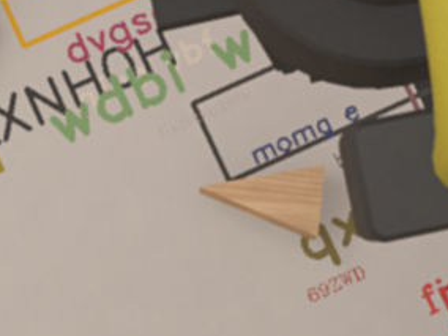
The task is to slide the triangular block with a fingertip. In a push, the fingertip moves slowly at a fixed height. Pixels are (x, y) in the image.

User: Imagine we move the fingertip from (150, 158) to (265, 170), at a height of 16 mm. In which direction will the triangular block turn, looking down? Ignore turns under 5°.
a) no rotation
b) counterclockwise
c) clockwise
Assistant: a
